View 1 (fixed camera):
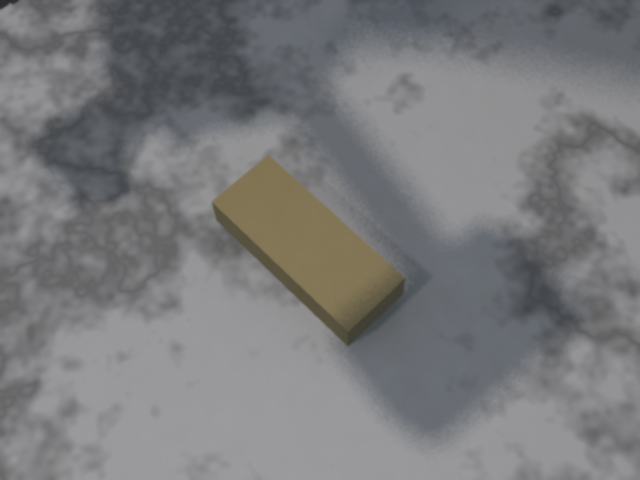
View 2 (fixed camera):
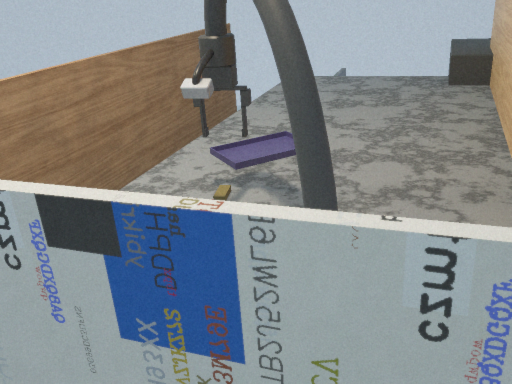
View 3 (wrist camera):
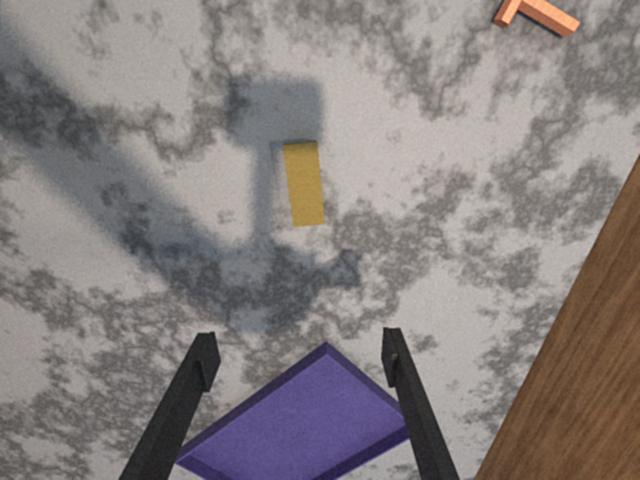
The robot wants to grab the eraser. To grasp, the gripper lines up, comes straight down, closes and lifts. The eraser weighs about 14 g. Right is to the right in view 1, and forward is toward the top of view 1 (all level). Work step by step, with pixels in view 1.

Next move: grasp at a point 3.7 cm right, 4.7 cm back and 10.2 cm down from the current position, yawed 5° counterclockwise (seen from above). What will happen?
Open fingertips: [229, 357] and [408, 188]
Their height above the table: 0.9 cm
Way in: clear.
The fingers overlap it by 0.4 cm from their tips.
Width at the pads: 2.3 cm
Once gripped, the pads press on it head-on.
Weight: about 14 g
Center of mass: [307, 248], 0.9 cm horizontally from the middle of where it's gripped
The pads can hold that.
Answer: It's held firmly, and lifts cleanly.
